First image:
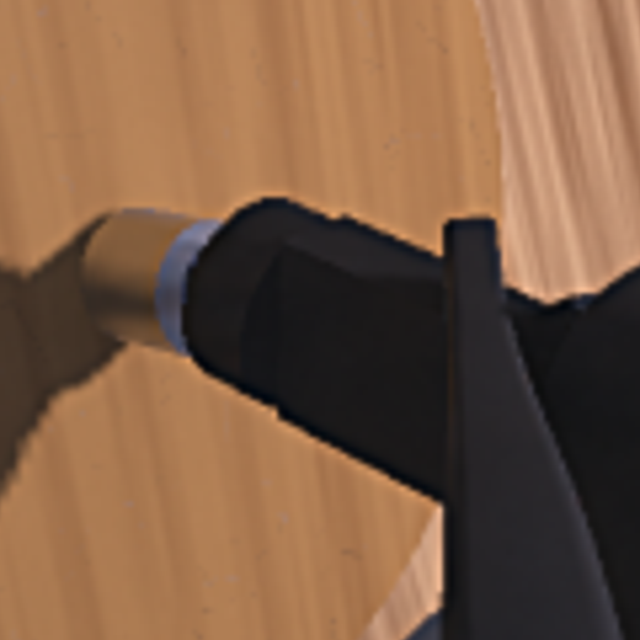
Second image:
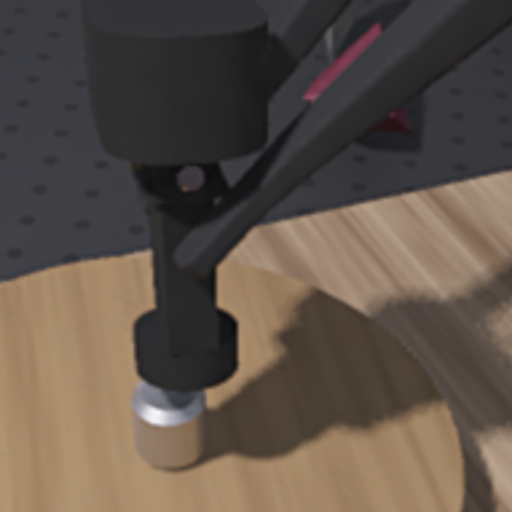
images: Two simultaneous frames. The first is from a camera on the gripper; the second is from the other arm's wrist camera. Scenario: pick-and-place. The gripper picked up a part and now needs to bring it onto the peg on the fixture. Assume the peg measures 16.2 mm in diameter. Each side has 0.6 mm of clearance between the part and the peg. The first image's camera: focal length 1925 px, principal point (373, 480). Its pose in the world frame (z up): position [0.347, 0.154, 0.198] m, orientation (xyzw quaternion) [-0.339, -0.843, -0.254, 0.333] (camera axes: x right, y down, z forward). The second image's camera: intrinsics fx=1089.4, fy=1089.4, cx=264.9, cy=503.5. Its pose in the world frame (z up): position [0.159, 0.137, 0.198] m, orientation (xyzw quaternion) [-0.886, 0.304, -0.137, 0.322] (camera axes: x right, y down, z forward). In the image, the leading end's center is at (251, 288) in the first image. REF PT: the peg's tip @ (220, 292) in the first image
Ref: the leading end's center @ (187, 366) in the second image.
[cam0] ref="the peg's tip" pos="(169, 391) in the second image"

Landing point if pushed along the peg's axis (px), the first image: (194, 277)
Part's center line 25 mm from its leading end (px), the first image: (422, 371)
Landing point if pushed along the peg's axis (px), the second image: (187, 399)
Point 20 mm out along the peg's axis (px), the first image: (346, 318)
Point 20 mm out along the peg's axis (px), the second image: (167, 318)
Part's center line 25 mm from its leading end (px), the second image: (182, 252)
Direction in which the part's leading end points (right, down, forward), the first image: [-0.74, -0.39, 0.55]
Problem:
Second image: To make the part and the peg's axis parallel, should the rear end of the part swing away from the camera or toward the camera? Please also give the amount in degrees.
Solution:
12 degrees toward
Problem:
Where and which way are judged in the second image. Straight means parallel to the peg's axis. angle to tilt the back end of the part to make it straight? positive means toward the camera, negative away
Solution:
+12°
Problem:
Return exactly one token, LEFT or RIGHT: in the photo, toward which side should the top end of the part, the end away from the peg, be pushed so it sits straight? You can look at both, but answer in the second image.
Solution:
RIGHT
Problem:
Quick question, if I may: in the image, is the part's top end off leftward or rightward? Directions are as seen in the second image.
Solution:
It is off 2° leftward.
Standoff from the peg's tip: 9.4 mm
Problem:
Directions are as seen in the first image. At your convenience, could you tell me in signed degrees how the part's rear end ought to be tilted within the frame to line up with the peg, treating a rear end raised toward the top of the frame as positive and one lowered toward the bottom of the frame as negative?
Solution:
+11°
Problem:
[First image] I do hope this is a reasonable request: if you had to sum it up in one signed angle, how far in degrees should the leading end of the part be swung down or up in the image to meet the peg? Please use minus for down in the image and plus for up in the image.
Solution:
-11°
